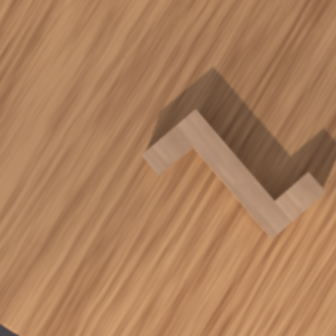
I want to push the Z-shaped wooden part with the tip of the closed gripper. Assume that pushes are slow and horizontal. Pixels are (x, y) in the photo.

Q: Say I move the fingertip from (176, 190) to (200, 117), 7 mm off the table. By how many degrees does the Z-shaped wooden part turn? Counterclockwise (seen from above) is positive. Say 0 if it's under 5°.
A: -28
